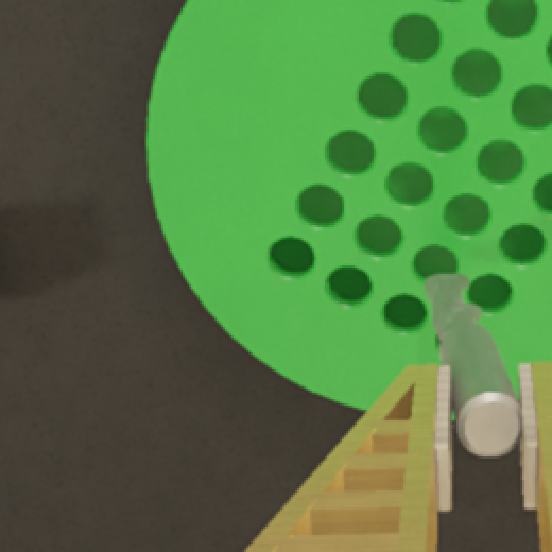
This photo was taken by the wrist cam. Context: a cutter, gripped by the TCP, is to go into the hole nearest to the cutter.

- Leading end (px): [446, 283]
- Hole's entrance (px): [435, 266]
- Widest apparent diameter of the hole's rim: 45 px
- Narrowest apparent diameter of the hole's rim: 40 px
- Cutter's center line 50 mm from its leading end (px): [468, 350]
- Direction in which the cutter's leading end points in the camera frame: [-0.14, -0.24, 0.96]
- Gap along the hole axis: 8.8 mm
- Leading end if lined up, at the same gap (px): [434, 283]
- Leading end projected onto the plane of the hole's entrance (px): [447, 266]
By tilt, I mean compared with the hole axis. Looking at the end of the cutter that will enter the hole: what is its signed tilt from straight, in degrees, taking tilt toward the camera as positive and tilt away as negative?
-13°
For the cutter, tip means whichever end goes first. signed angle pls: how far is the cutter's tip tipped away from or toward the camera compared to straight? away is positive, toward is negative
+13°
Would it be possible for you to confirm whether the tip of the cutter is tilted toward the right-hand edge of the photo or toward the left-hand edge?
It is tilted toward the left-hand edge.
